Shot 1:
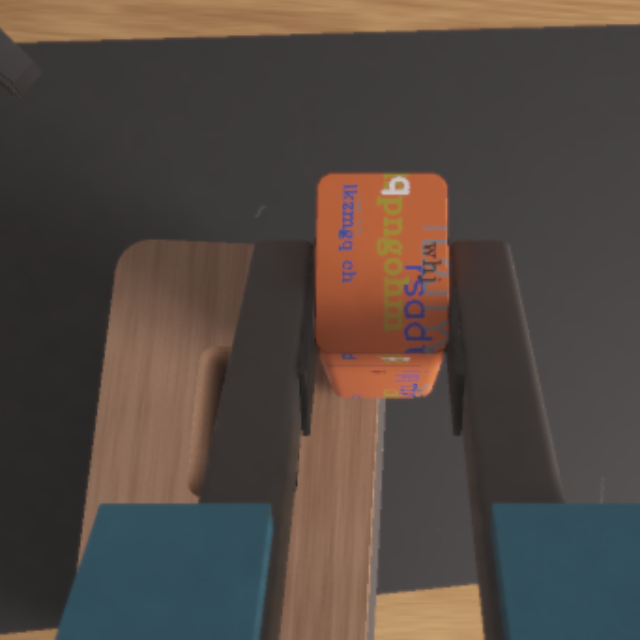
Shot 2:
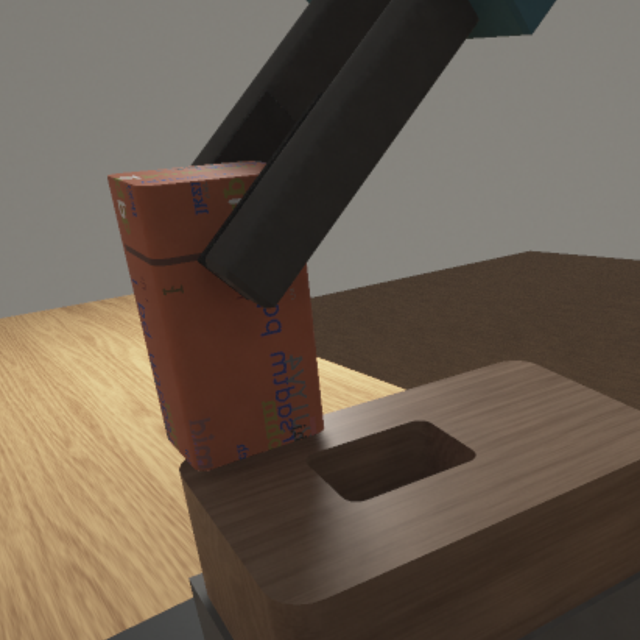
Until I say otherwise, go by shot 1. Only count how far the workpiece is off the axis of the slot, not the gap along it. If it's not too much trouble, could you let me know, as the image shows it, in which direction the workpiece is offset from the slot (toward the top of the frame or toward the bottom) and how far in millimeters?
Toward the top of the frame, 22.2 mm
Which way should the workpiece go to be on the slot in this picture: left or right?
left
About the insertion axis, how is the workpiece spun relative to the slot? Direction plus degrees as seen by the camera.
CCW 3°
